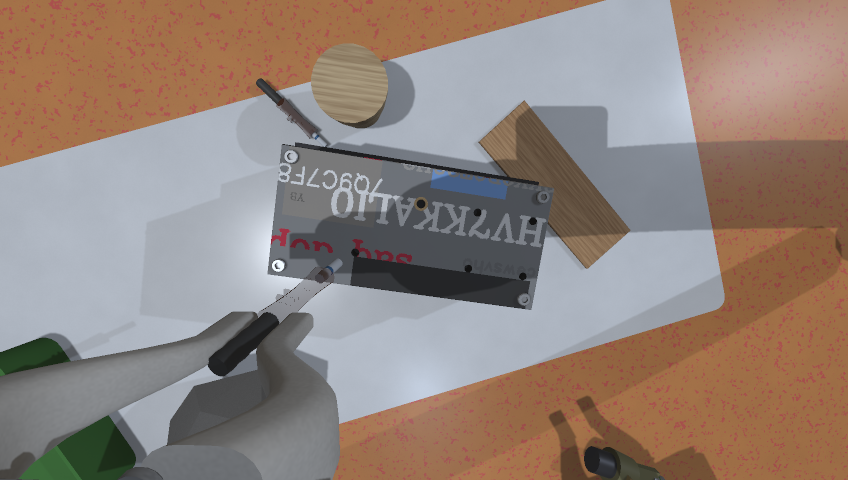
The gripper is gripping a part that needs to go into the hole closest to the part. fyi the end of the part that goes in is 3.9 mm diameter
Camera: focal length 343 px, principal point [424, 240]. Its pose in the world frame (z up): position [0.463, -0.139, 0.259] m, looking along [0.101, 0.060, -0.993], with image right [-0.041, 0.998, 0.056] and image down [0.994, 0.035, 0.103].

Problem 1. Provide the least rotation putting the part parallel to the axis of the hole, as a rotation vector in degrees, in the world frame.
[-17, -16, 0]
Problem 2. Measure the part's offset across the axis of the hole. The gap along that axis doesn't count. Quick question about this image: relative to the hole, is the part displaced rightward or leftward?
It's displaced leftward.
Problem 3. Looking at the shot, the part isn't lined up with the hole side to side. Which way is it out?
Left
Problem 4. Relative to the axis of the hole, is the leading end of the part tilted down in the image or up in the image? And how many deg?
Up, 15°
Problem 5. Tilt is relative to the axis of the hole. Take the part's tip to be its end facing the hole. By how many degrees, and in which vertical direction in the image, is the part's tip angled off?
15° up
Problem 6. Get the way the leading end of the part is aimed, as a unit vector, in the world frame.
[-0.27, 0.29, -0.92]
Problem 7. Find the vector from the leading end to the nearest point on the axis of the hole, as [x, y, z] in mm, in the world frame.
[0.0, 2.6, 0.0]
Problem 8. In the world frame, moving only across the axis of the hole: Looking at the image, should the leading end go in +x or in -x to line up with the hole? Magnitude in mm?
0.0 mm
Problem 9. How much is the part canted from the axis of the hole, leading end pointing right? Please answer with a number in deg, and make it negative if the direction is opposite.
18
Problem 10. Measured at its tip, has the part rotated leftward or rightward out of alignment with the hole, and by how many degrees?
Rightward, 18°
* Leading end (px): [338, 262]
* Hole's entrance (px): [355, 252]
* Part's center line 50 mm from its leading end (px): [252, 336]
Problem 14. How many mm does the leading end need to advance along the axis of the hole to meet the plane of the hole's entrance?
Unclear when looking along the axis: about 18 to 37 mm. A look from the side would settle it.
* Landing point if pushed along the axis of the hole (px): [350, 252]
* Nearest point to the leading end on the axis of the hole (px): [344, 262]
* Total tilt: 23°
